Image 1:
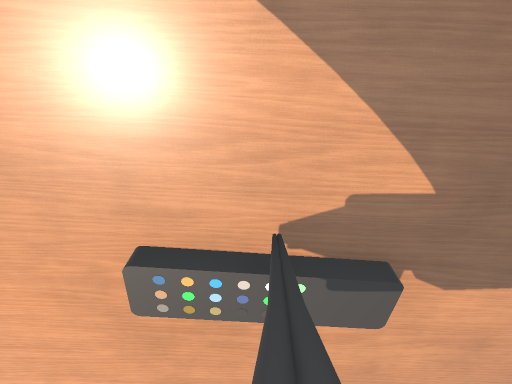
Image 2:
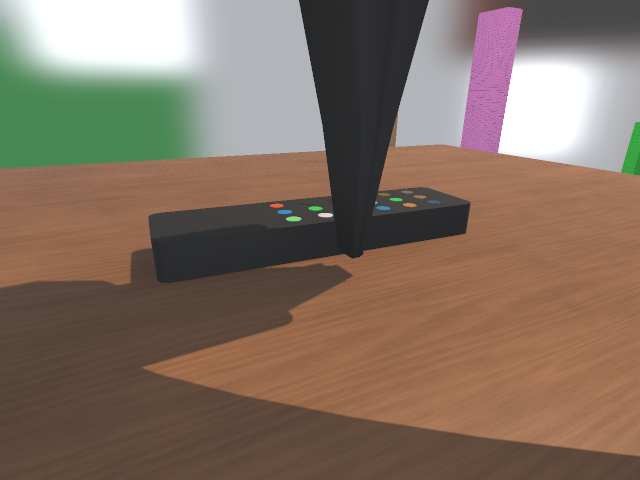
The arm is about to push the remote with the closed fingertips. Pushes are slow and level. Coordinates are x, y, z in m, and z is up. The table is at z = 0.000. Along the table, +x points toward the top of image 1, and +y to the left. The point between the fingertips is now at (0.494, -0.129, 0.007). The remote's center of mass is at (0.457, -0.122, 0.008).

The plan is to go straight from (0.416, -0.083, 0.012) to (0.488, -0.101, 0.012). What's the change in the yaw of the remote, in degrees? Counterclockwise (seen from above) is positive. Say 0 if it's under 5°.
-36
